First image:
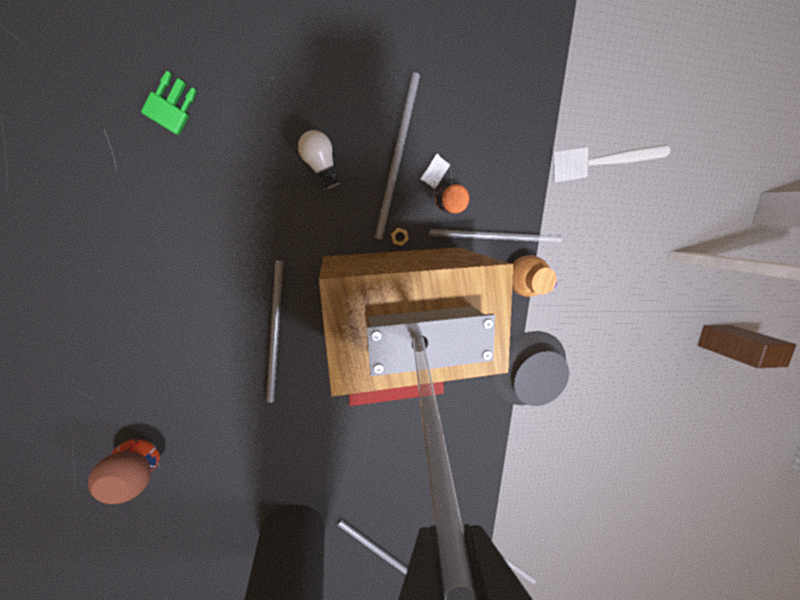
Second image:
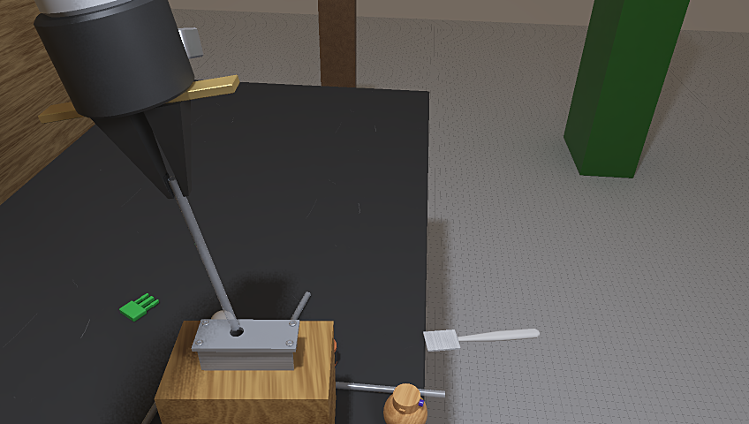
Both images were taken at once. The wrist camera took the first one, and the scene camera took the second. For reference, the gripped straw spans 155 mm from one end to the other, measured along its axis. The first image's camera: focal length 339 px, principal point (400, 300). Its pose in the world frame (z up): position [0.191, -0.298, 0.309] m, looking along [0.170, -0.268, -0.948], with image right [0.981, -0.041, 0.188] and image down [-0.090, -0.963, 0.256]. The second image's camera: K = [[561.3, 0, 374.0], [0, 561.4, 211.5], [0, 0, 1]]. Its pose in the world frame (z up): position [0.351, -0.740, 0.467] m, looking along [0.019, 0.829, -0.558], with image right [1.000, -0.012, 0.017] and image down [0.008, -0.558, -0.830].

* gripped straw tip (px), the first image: (418, 340)
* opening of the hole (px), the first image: (420, 343)
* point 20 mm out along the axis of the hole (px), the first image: (427, 355)
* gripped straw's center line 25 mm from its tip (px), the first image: (420, 356)
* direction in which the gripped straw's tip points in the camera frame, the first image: [-0.01, -0.26, 0.97]
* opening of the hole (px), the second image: (236, 331)
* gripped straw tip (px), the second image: (235, 327)
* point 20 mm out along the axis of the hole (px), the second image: (234, 315)
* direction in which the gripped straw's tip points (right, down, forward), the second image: [0.16, 0.82, 0.55]
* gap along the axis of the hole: 1 mm
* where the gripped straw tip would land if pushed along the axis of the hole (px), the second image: (235, 329)
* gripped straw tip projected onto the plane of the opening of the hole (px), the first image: (417, 339)

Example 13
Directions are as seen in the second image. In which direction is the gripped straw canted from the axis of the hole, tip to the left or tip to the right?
right

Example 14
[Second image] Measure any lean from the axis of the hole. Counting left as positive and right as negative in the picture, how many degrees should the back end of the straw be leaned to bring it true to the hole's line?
-9.7°

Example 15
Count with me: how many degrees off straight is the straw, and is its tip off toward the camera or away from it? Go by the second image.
3.4 degrees, toward the camera.

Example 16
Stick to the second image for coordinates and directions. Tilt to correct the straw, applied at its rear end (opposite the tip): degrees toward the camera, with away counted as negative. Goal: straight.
3.4°

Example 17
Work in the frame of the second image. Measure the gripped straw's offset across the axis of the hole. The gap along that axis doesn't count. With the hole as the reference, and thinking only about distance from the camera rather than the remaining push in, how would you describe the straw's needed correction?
Closer to the camera

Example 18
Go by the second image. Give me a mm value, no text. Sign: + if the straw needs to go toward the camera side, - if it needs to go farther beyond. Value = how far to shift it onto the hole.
3
